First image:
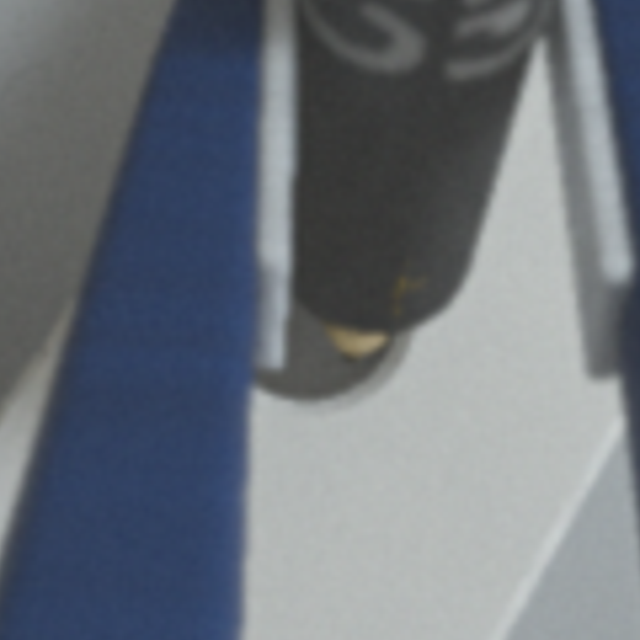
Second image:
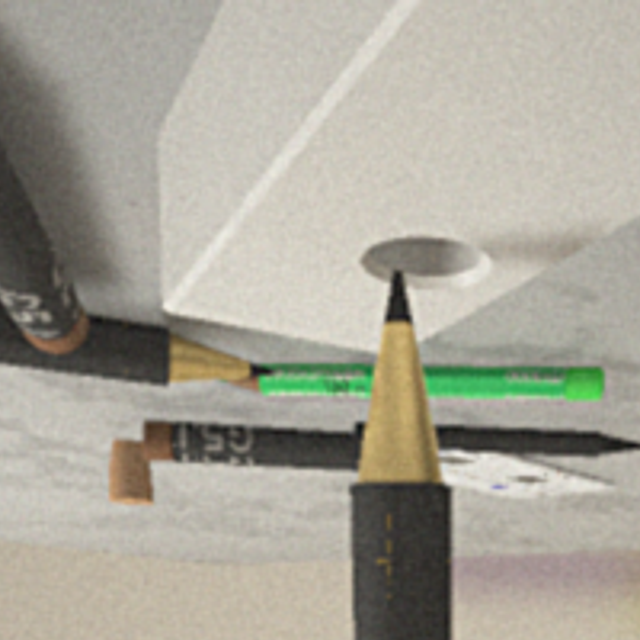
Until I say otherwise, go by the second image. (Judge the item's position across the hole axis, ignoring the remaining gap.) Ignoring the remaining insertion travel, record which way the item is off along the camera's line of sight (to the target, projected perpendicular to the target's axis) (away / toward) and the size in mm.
Toward, 4 mm
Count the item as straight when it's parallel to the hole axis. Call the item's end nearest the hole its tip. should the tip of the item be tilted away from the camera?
yes
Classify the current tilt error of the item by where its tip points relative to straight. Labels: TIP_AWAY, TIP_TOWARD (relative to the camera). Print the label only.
TIP_TOWARD
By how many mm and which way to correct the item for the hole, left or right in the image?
4 mm right
